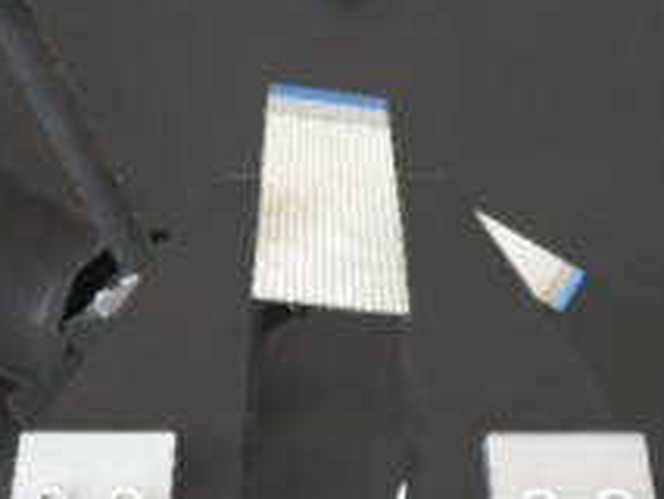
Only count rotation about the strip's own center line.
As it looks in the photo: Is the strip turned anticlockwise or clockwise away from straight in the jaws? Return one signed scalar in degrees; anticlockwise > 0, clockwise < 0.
-9
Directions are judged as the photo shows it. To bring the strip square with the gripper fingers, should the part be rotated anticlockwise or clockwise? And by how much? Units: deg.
Anticlockwise, 9°
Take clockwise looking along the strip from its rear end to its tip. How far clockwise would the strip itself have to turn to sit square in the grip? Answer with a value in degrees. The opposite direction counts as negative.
-9
